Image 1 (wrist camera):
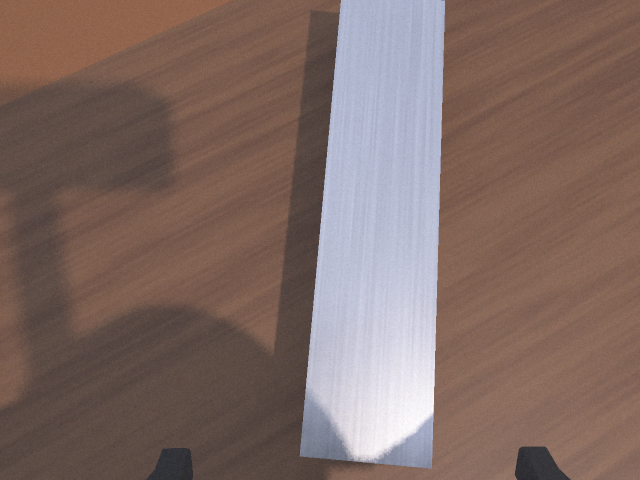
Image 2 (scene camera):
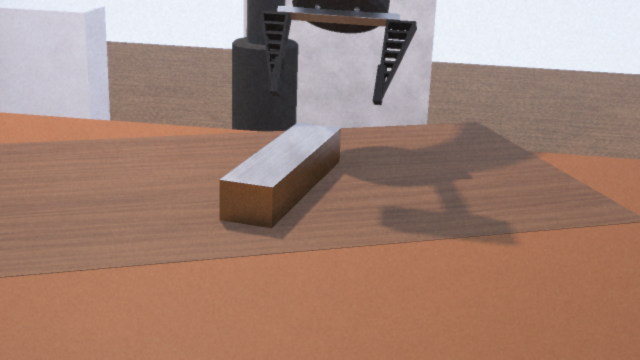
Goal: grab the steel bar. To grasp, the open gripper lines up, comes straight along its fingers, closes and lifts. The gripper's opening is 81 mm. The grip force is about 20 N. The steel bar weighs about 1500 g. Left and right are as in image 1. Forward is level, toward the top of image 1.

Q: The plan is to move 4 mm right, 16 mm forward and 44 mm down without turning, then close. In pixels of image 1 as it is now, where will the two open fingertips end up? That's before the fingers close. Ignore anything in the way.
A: [236, 390] and [474, 389]

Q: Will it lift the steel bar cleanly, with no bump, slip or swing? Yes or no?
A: No

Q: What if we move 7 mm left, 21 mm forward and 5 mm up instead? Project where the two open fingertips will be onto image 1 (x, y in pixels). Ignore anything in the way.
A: [164, 374] and [486, 373]

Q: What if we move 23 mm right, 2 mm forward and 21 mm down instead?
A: [287, 443] and [565, 442]

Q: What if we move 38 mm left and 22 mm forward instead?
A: [52, 373] and [364, 372]

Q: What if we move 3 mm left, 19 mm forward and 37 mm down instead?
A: [211, 383] and [458, 382]
